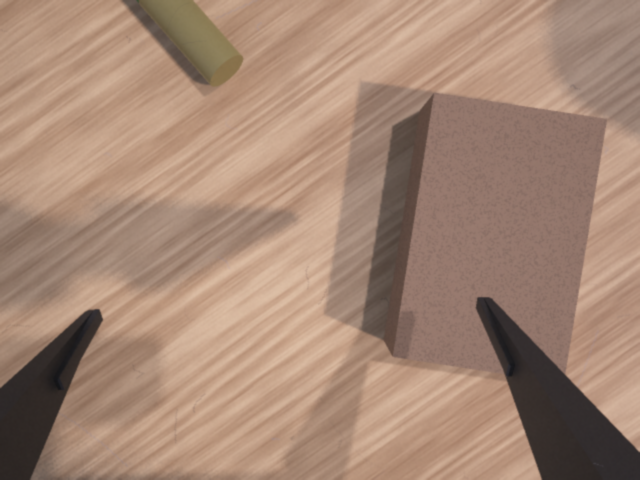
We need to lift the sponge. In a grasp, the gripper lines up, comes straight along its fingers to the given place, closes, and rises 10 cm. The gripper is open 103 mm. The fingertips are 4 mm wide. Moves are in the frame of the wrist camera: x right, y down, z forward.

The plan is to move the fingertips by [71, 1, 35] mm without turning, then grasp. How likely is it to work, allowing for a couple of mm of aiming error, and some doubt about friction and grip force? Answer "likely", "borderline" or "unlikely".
borderline
